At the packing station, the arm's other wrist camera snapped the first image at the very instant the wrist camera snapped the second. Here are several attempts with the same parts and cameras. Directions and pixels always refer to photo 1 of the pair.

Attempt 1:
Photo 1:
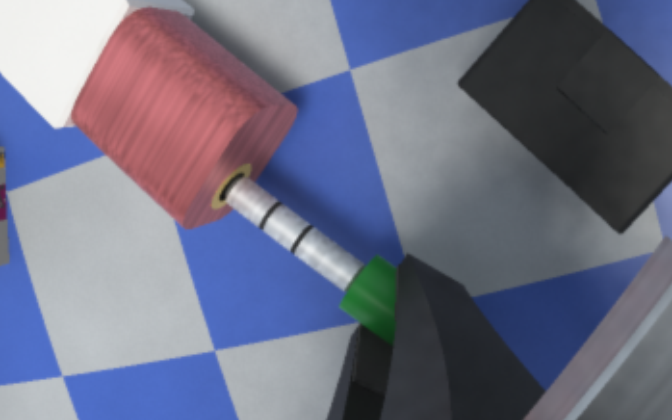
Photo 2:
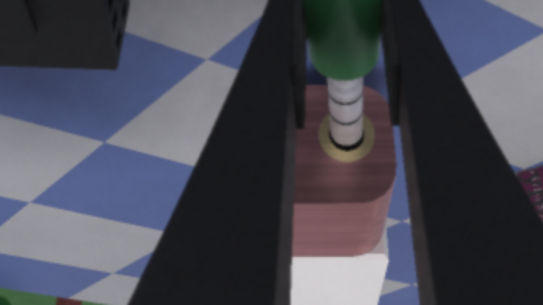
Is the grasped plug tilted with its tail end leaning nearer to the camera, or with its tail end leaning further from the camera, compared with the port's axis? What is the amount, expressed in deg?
1 deg further
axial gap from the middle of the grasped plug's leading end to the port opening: 0 mm

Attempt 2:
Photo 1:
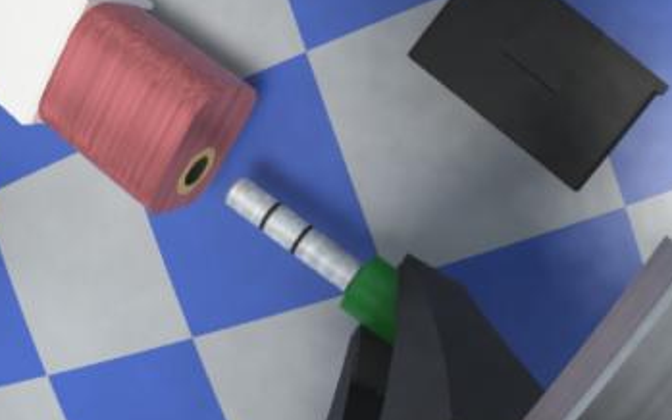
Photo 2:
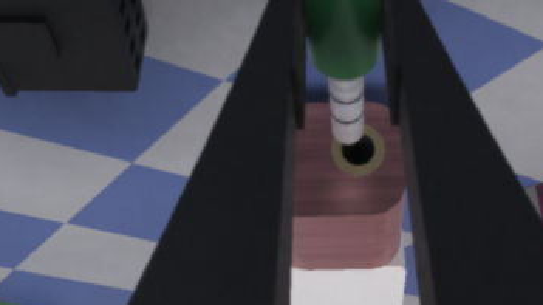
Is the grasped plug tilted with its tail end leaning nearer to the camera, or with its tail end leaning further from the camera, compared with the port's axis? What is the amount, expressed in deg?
0 deg
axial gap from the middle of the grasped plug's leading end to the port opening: 8 mm
